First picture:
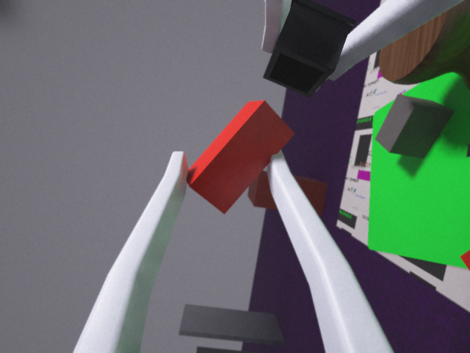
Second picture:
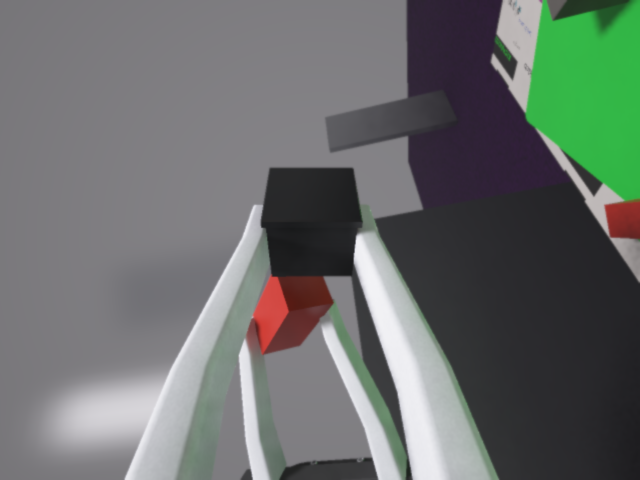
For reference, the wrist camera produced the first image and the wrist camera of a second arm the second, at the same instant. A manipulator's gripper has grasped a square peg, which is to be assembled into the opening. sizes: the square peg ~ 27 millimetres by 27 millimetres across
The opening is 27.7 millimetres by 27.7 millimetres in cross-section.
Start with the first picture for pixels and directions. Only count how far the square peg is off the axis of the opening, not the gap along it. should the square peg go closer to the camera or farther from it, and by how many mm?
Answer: closer to the camera, 2 mm

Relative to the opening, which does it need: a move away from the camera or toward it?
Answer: toward

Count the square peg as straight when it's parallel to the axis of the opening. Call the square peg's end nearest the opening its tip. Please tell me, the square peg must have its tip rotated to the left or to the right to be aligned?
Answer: To the left.

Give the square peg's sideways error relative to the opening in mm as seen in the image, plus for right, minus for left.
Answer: -5 mm

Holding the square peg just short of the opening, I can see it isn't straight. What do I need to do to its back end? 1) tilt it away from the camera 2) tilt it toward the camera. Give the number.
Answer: 2
